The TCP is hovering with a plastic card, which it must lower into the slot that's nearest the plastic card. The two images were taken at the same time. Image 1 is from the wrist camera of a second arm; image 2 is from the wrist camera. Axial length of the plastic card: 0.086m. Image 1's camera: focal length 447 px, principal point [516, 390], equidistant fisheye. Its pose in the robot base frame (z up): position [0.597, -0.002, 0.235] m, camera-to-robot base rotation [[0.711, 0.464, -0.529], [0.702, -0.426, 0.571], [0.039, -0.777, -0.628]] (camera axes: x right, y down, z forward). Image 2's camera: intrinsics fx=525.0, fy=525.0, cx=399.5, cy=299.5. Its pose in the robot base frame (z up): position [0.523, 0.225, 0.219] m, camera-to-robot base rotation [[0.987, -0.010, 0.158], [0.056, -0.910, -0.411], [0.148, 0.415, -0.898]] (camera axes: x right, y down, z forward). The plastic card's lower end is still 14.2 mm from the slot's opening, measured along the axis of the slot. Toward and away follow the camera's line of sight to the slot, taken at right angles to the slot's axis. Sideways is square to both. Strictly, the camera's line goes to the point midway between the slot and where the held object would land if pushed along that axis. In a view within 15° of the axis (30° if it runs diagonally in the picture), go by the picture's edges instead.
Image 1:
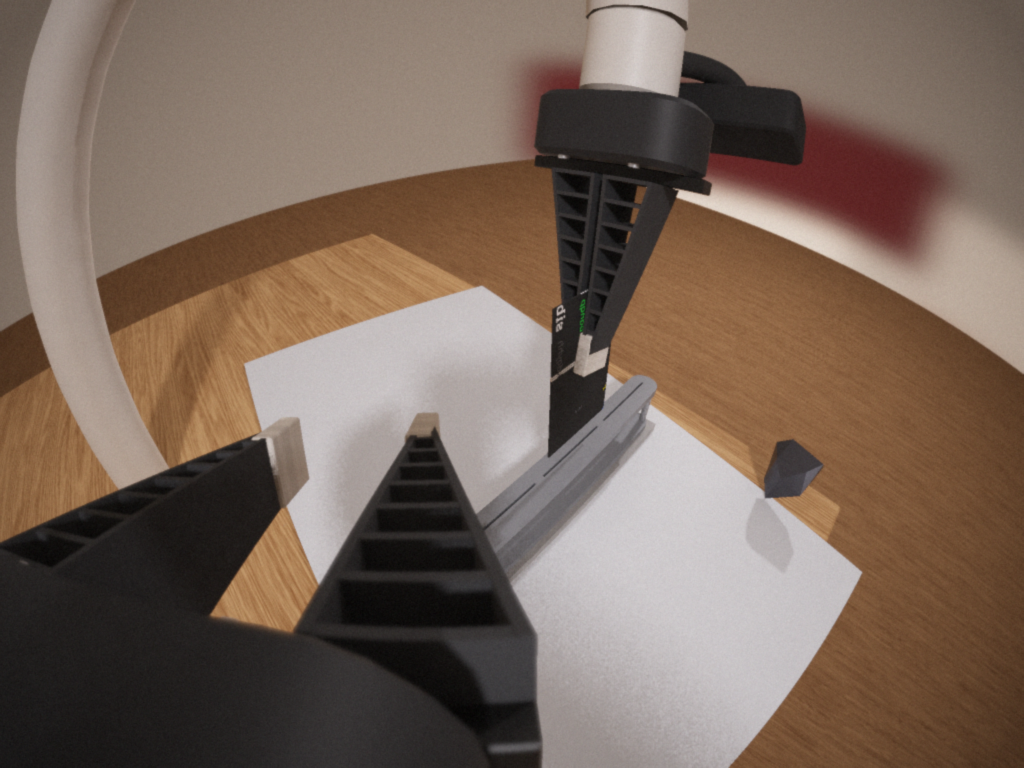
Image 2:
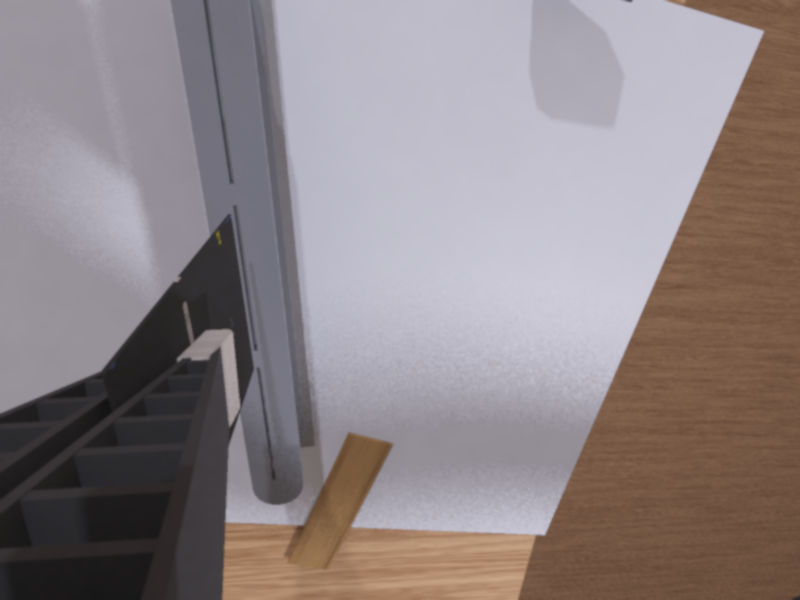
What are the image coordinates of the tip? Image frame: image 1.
[577, 431]
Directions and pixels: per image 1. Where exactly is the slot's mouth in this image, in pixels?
[572, 449]
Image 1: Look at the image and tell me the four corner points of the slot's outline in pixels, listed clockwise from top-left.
[543, 474], [595, 426], [597, 427], [545, 475]
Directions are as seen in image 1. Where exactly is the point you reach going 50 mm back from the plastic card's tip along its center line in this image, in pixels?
[583, 356]
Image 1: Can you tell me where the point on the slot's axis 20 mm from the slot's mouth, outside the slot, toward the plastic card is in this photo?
[576, 424]
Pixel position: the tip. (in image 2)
[242, 296]
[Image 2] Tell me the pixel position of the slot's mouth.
[246, 283]
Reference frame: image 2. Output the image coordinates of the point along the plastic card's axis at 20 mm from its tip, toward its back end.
[228, 325]
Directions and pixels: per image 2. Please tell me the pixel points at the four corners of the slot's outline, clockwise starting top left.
[233, 208], [237, 208], [257, 349], [253, 349]
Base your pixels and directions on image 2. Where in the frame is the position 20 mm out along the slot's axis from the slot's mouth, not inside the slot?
[238, 308]
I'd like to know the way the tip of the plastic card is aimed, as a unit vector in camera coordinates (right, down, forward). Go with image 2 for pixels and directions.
[-0.07, -0.42, 0.90]
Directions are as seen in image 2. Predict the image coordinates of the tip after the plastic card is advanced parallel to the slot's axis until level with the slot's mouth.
[247, 279]
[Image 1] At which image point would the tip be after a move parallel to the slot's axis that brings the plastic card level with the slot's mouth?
[574, 448]
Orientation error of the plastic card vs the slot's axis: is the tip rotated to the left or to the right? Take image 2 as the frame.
Right
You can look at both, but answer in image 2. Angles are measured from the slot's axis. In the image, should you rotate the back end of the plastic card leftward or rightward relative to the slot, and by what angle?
Rightward, 4°
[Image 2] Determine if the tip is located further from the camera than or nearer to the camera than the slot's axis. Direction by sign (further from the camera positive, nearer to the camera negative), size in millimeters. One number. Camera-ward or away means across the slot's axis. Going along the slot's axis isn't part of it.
-1
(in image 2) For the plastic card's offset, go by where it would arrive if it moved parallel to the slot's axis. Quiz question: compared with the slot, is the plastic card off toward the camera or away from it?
Toward it
